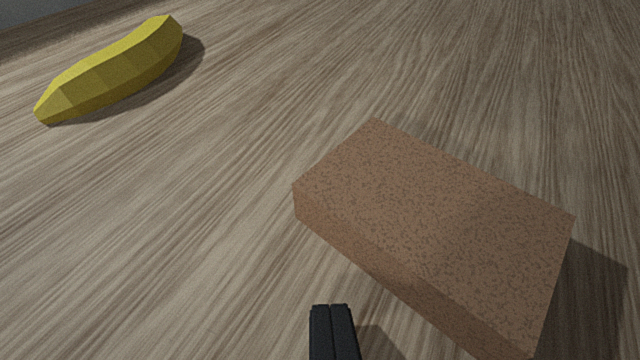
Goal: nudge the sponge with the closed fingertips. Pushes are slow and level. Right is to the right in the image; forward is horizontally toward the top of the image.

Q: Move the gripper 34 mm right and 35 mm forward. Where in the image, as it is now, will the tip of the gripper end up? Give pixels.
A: (398, 237)

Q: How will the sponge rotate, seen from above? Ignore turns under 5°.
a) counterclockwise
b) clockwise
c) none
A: c

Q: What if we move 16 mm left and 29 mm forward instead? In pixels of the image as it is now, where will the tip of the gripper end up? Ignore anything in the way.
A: (293, 248)
